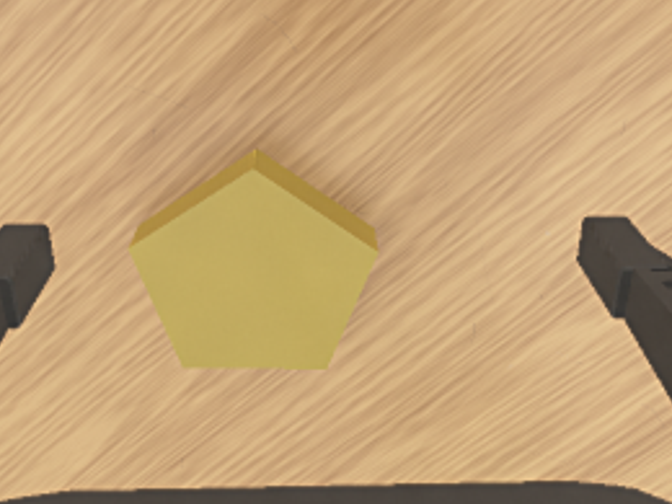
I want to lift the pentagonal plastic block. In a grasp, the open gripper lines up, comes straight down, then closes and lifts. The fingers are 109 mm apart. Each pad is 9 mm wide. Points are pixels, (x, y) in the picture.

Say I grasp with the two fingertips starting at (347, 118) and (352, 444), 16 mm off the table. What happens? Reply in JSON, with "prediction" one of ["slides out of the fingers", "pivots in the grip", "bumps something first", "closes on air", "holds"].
{"prediction": "closes on air"}
